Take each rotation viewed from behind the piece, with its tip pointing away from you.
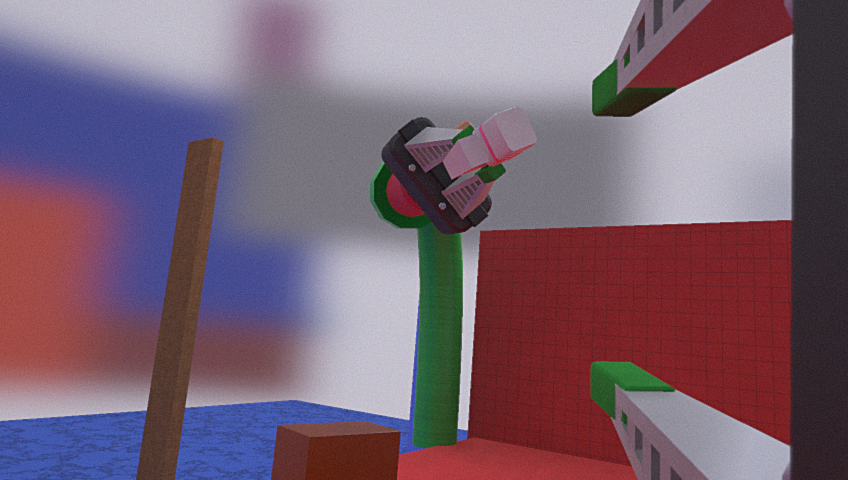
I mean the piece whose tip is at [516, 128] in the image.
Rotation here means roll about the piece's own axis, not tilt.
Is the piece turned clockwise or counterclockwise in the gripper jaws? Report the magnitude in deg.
16° counterclockwise
